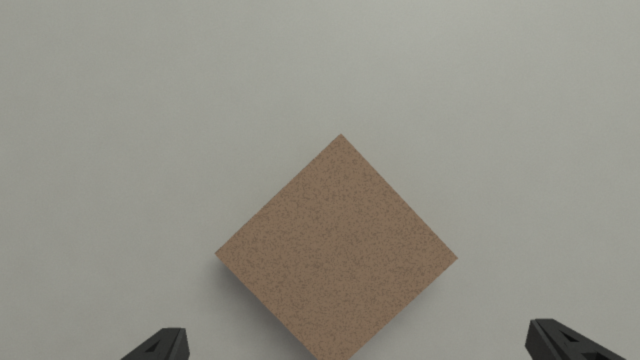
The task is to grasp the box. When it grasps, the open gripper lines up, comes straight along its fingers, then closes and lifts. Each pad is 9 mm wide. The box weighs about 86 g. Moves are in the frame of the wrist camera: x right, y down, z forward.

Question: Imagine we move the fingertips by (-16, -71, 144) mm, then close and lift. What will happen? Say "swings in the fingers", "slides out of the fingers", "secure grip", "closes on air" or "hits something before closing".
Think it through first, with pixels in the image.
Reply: Open fingertips: (234, 131) and (385, 128)
Their height above the table: 19 mm
Way in: clear.
The fingers overlap it by 19 mm from their tips.
They meet a corner or a slope.
That's too steep for friction to hold.
Answer: slides out of the fingers
